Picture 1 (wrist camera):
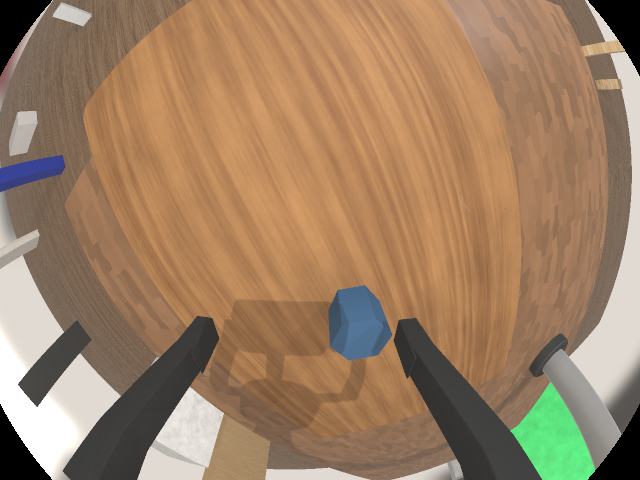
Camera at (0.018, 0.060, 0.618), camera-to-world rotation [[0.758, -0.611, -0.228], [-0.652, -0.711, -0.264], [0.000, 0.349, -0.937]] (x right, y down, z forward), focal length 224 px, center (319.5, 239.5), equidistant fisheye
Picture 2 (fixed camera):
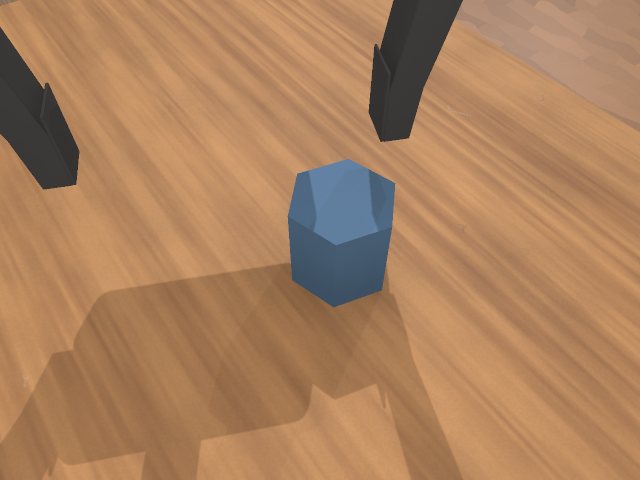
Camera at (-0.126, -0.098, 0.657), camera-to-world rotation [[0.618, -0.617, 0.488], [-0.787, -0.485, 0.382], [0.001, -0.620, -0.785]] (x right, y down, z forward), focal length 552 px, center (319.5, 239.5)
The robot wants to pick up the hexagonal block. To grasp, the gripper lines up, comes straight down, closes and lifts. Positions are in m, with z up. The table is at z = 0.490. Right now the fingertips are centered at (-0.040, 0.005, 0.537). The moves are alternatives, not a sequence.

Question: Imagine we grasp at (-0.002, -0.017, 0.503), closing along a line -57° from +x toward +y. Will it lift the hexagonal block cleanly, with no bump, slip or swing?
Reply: No

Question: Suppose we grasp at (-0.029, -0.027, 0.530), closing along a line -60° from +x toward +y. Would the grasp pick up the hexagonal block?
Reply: No

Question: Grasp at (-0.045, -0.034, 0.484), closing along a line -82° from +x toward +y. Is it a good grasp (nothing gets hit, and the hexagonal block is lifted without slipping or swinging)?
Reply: No

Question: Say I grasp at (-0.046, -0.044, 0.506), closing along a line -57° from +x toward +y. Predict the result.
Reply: A finger catches its edge, and pushes it aside.

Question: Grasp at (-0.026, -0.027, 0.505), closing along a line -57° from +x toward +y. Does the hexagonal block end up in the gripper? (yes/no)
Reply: yes

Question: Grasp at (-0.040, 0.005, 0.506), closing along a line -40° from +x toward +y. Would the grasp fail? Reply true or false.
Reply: true
